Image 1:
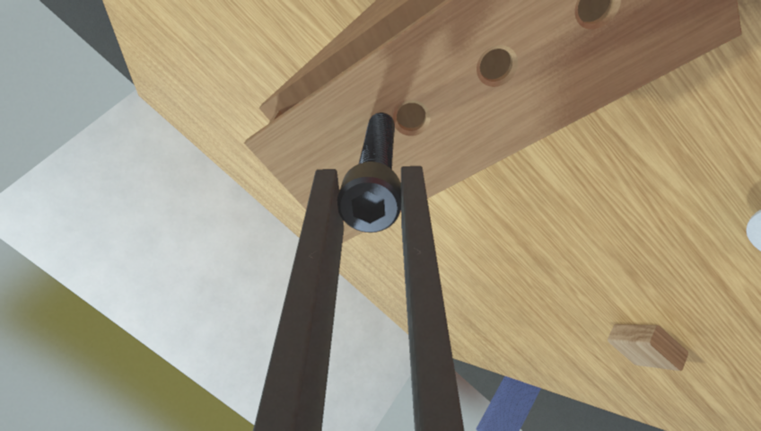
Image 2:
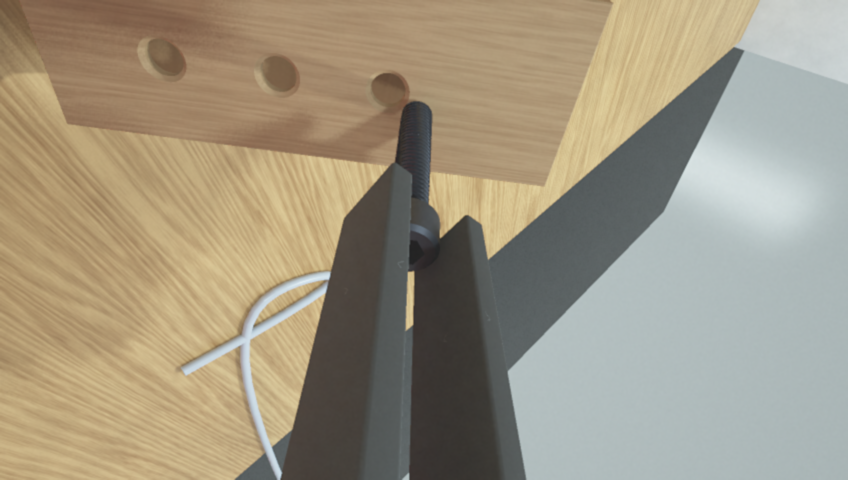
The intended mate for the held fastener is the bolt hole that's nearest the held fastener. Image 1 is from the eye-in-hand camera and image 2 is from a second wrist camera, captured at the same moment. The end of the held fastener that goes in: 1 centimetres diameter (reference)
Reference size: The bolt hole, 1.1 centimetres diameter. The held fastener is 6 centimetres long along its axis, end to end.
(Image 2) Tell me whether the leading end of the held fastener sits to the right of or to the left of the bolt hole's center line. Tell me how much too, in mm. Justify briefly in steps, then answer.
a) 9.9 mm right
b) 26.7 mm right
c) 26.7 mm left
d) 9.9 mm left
Tip at (417, 114), bolt hole at (387, 92)
Gap along the axis ≈ 2.6 mm
Pushed straight in, it lands at (417, 111)
Its miss has a component of 31.5 px to the right
Scale that way ≈ 3.18 px/mm
Offset = 31.5 / 3.18 = 9.9 mm
Answer: a
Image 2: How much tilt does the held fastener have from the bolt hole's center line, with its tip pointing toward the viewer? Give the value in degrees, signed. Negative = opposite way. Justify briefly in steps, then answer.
If it were straight, the held fastener would be seen about 24° from end-on
It's seen about 29° from end-on
Its rear end leans 29 - 24 = 5° away from the viewer, so its tip points toward the viewer
Answer: 5
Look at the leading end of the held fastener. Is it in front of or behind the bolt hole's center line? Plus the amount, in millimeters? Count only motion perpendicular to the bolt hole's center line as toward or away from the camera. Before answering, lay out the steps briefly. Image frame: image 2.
Image 2: tip at (417, 114), bolt hole at (387, 92)
Image 1: tip at (381, 125), bolt hole at (411, 118)
Let g be the gap along the axis, d the offset away from image 2's camera, and s the offset to the right in image 2
s ≈ 9.9 mm
In image 2 it looks 4.6 mm out along the axis: 0.38 g + 0.92 d - 0.08 s = 4.6
In image 1 it looks 0.8 mm out along the axis: 0.38 g - 0.84 d + 0.39 s = 0.8
Solving: g = 2.6 mm, d = 4.8 mm
Answer: behind, 4.8 mm
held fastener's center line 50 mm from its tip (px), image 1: (371, 188)
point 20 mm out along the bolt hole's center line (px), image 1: (414, 142)
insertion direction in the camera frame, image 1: [0.02, -0.58, 0.81]
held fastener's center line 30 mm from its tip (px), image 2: (411, 170)
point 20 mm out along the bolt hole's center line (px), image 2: (382, 120)
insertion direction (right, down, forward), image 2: [0.01, -0.64, 0.77]
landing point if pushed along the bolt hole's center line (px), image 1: (381, 122)
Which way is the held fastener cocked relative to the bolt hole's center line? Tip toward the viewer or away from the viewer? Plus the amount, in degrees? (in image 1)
away, 4°
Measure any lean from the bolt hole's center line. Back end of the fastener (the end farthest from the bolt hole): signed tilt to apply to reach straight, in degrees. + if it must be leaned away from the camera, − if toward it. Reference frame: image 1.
4°
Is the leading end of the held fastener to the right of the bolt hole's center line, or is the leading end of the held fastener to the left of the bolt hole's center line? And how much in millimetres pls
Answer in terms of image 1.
left, 11.0 mm
